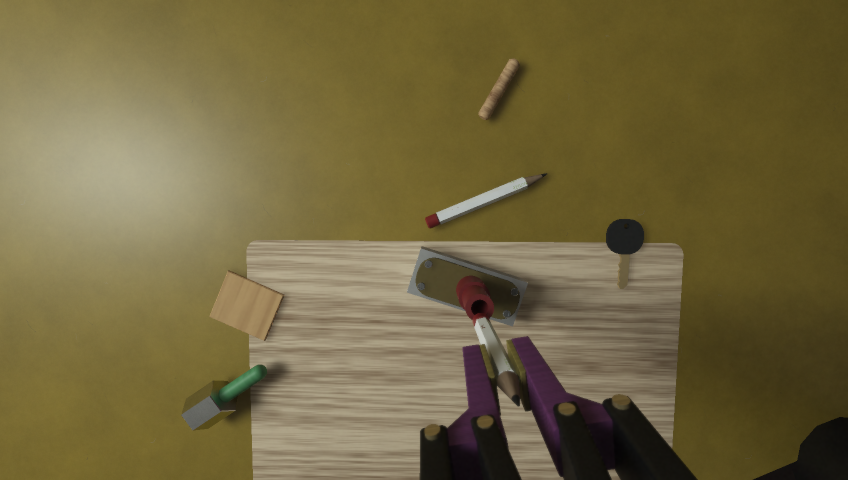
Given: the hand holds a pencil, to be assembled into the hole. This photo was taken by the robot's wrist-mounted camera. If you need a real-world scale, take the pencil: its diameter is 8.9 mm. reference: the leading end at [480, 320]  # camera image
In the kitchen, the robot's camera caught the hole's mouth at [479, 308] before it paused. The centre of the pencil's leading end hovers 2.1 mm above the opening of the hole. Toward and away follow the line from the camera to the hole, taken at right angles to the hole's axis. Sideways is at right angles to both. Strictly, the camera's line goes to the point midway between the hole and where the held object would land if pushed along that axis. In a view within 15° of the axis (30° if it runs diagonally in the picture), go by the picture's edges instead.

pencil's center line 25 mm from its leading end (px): [487, 335]
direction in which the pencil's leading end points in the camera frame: [0.02, -0.08, 1.00]
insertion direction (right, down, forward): [0.02, -0.08, 1.00]
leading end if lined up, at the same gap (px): [480, 309]
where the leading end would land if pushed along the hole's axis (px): [479, 319]
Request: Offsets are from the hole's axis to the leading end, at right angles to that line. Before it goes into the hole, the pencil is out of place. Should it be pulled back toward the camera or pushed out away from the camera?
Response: Pulled back
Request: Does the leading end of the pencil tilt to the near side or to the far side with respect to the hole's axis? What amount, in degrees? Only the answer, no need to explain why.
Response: 0°
